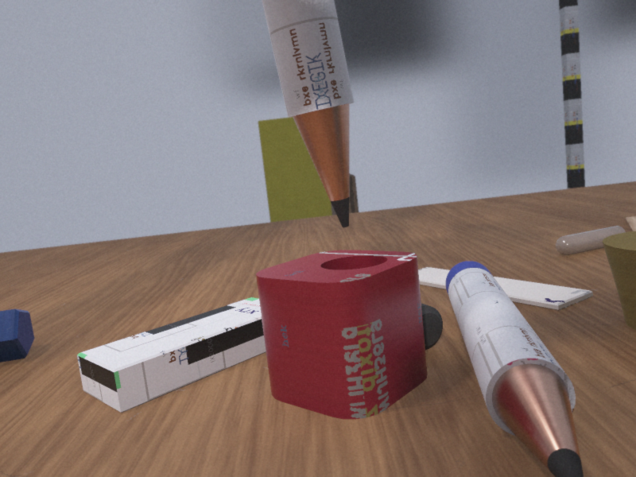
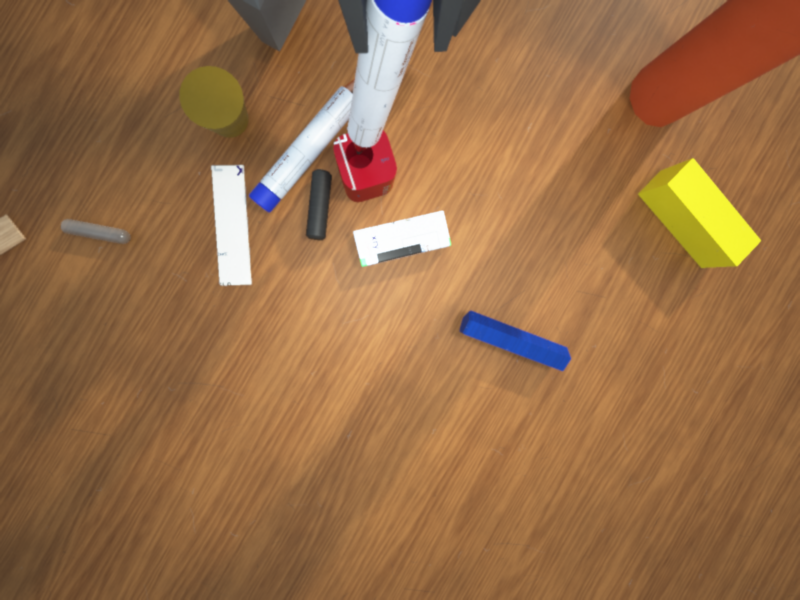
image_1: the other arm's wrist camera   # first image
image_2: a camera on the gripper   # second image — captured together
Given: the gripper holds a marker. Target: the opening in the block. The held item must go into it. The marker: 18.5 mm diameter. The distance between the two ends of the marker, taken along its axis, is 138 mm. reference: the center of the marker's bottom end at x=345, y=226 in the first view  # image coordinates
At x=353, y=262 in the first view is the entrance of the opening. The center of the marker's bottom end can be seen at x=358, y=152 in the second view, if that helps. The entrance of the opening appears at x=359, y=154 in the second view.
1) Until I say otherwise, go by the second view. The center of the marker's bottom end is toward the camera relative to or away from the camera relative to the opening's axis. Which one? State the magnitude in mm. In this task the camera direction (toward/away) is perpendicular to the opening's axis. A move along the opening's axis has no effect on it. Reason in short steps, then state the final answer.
The second view: bottom at x=358, y=152, opening at x=359, y=154
The first view: bottom at x=345, y=226, opening at x=353, y=262
Let g be the gap along the axis, d the offset away from the second view's camera, and s the offset to the right in the second view
s ≈ -0.5 mm
In the second view it looks 0.9 mm out along the axis: 0.35 g + 0.94 d = 0.9
In the first view it looks 10.3 mm out along the axis: 0.98 g - 0.16 d - 0.12 s = 10.3
Solving: g = 10.0 mm, d = -2.8 mm
Answer: 2.8 mm toward

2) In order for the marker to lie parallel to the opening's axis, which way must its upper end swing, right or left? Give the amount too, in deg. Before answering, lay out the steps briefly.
Bottom at x=358, y=152
50 mm back along its center line: x=368, y=115
If it were straight, that would be at x=356, y=114
The difference has a component of 12.1 px right
At about 1.99 px/mm, that's 12.1 / 1.99 = 6.1 mm
Its upper end leans asin(6.1 / 50) = 7° that way, so its bottom points left
Answer: 7° left
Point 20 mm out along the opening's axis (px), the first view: x=346, y=191
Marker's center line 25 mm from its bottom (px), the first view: x=327, y=139
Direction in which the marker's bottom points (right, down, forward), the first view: [0.21, 0.96, 0.20]
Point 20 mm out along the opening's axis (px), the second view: x=358, y=142
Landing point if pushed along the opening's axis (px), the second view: x=358, y=158
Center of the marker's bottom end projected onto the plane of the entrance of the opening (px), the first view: x=349, y=260

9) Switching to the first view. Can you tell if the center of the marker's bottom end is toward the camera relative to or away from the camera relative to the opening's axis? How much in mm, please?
2.5 mm away
